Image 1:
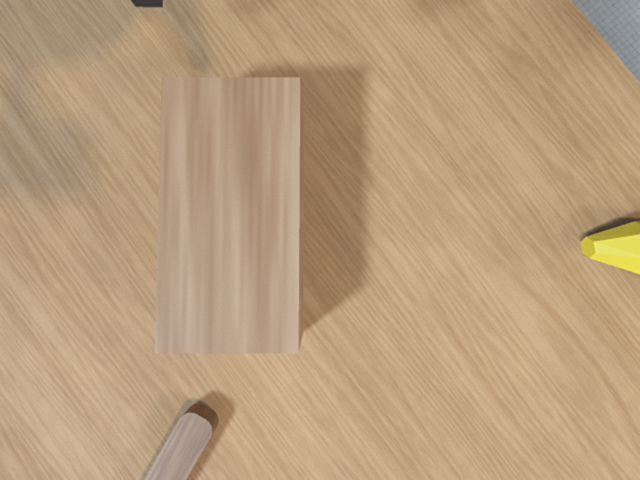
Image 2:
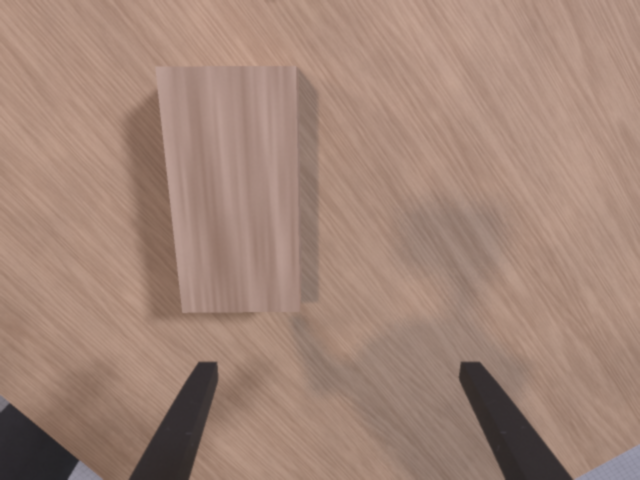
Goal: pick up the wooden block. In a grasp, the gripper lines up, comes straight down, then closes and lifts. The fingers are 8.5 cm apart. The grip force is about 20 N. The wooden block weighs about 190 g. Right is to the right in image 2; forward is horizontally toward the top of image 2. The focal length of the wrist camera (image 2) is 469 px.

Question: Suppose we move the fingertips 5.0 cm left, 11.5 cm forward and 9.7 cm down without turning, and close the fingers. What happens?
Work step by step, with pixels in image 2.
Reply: Open fingertips: (130, 34) and (315, 36)
Their height above the table: 2.2 cm
Way in: clear.
Between the pads: nothing. They close 0.9 cm to the side of it.
Answer: The fingers miss it, and close on air.

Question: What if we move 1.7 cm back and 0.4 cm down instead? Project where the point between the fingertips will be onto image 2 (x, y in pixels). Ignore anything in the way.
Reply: (338, 401)

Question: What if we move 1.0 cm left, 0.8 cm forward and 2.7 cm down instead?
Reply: (312, 313)

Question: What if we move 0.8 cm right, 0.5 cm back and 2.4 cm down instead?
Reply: (356, 343)

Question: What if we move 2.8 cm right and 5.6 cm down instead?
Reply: (392, 298)
